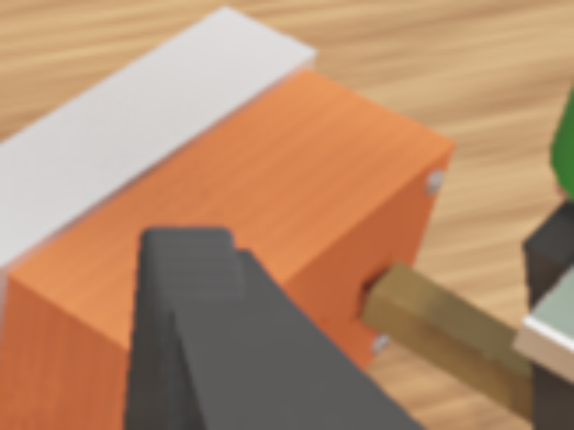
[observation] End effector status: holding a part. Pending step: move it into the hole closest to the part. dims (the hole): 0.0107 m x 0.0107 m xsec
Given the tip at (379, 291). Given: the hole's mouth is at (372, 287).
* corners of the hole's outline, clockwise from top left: (363, 277), (395, 250), (380, 296), (349, 323)
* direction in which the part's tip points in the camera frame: [-0.76, -0.54, 0.35]
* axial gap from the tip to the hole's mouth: 0.0017 m
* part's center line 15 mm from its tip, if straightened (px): (453, 332)
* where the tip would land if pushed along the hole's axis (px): (371, 286)
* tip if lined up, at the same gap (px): (380, 291)

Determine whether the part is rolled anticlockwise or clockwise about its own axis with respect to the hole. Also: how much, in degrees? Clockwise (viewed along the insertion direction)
Hard to tell from this view: somewhere between 17.0° clockwise and 13.0° anticlockwise. I'd look again from closer, or from another side.

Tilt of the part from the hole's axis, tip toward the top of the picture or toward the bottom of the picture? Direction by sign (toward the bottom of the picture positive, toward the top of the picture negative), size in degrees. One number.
-1.5

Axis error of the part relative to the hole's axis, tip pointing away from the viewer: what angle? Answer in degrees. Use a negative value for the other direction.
-3.5
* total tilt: 3.8°
